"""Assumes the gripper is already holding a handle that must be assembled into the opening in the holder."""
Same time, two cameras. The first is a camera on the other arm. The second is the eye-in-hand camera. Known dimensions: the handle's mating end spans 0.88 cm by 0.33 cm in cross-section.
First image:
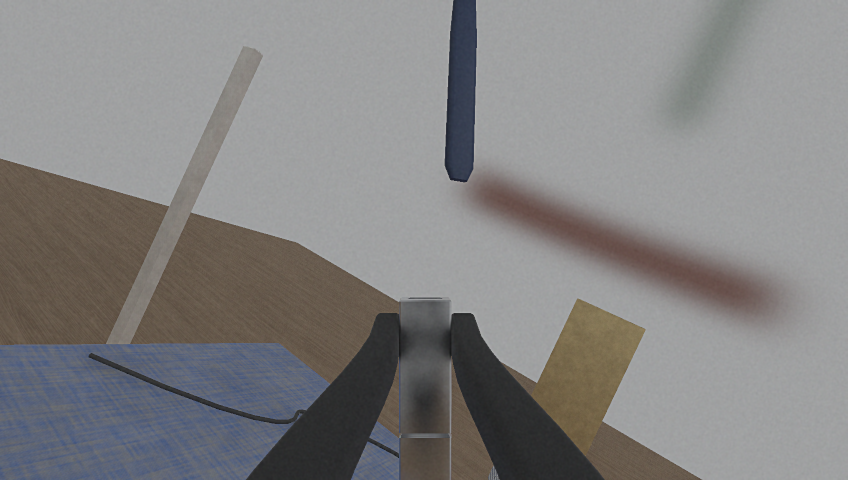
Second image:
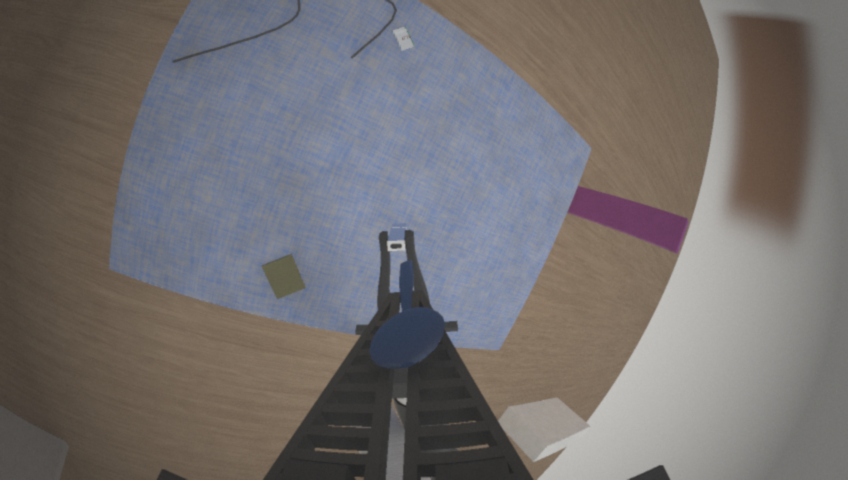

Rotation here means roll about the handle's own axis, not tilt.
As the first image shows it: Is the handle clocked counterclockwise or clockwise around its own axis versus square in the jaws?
Clockwise

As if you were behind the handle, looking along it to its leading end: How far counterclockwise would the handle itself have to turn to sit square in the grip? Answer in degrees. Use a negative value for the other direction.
-15

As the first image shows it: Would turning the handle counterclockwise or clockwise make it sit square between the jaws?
Counterclockwise
